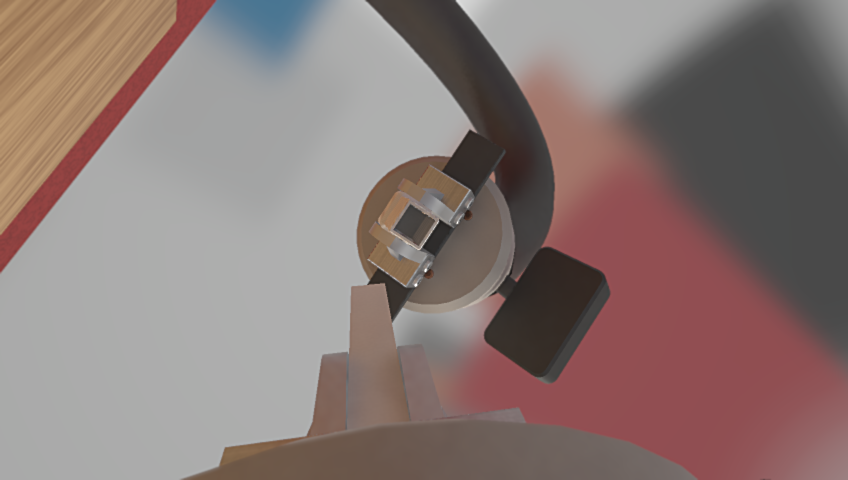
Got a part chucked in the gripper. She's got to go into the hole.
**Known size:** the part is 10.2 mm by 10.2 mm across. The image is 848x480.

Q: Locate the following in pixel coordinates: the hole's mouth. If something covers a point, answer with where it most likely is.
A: (414, 225)
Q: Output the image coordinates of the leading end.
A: (369, 299)
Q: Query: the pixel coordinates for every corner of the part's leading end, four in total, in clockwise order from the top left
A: (353, 287), (382, 284), (384, 311), (355, 314)
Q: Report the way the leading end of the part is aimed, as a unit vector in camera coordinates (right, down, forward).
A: [-0.15, -0.26, 0.95]
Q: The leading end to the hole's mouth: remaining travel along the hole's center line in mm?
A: Can't tell exactly when looking along the axis: roughly 5 to 21 mm. A look from the side would settle it.
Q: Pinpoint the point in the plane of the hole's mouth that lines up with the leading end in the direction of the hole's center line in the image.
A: (366, 288)
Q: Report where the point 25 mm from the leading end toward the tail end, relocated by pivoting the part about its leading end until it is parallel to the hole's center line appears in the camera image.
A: (374, 328)
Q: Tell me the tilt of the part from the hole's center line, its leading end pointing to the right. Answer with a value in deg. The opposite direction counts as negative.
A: 2
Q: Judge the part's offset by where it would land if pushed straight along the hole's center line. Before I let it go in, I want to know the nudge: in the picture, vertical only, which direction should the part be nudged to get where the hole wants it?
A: Up
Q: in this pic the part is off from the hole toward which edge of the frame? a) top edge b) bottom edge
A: b
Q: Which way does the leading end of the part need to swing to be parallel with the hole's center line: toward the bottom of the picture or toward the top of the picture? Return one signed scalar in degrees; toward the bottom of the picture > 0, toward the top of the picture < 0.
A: 6
